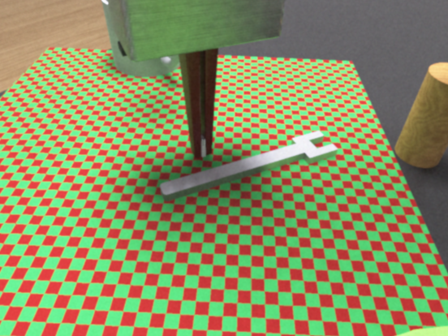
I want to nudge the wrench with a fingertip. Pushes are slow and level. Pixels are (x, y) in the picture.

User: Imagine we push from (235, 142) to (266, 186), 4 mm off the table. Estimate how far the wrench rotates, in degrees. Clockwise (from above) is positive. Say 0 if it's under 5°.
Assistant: -17
